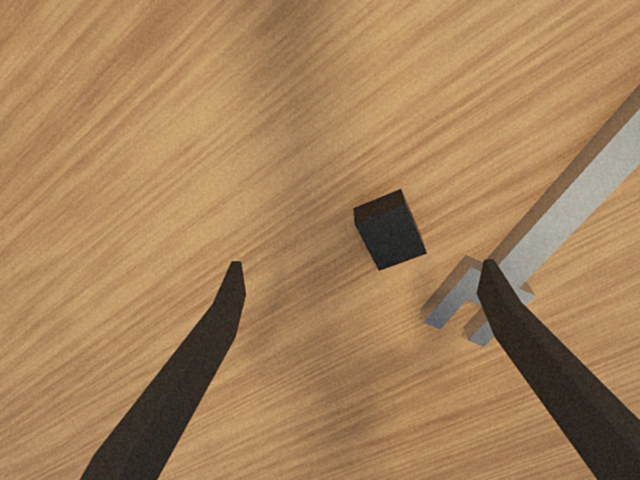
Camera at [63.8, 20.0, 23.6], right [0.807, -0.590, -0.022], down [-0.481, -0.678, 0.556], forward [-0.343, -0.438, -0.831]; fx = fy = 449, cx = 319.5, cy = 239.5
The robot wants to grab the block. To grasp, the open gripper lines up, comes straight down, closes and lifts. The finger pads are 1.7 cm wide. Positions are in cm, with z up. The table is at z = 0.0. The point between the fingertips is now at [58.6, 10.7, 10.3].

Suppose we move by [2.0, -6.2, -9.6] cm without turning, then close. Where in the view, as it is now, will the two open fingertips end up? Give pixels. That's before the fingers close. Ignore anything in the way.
[362, 230] and [511, 229]

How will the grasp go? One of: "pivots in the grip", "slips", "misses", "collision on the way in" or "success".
collision on the way in

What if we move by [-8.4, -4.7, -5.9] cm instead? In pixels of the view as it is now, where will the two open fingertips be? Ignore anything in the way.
[207, 329] and [355, 329]

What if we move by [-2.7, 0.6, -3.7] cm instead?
[205, 246] and [397, 245]
